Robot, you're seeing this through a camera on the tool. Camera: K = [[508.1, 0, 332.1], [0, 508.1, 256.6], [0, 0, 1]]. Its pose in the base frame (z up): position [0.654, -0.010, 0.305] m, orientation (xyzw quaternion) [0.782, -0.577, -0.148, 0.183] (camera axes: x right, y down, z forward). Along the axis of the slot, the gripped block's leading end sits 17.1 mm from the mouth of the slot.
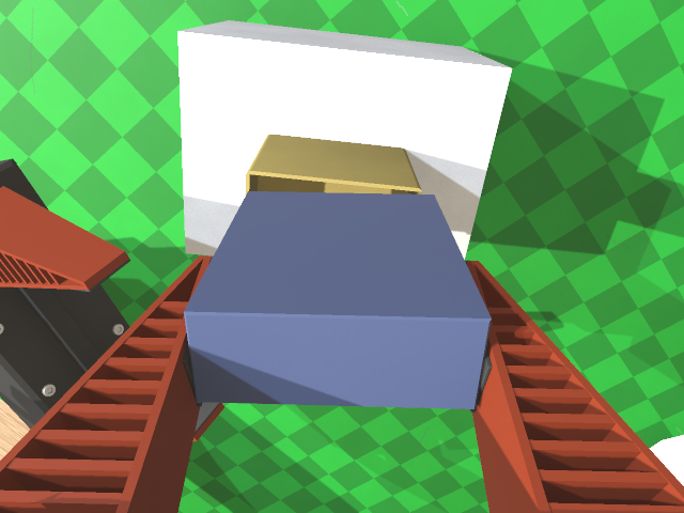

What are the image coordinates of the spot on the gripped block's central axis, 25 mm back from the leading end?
(339, 262)

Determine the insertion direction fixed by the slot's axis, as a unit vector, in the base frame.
[0.00, 0.00, -1.00]

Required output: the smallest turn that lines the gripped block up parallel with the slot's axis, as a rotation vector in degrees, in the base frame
[1, -1, 0]

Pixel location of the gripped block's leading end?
(340, 225)

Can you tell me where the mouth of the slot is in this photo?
(331, 214)

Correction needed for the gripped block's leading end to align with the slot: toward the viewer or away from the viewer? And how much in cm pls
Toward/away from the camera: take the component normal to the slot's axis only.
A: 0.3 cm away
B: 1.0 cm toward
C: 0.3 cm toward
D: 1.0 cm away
A

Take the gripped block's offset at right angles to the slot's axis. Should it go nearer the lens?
No

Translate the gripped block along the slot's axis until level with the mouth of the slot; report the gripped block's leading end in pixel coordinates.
(340, 204)

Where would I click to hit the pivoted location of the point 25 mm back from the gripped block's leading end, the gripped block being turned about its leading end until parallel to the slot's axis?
(339, 263)

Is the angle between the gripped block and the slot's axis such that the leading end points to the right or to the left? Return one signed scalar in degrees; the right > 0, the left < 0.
+0.3

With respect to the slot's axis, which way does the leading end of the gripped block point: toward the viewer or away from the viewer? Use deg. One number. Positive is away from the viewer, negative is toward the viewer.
+0.9

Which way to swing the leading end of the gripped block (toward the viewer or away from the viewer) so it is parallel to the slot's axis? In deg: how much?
0.9° toward

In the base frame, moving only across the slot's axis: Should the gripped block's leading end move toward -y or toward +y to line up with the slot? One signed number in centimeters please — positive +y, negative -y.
+0.2

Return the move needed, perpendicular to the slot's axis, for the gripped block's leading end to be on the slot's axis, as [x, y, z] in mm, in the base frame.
[-4.1, 2.0, 0.0]

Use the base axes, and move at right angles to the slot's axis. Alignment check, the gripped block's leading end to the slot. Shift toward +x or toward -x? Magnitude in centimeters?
0.4 cm -x

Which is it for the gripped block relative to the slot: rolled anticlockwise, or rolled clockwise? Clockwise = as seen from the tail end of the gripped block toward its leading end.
Anticlockwise

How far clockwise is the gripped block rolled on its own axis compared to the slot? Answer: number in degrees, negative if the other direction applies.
-5.2
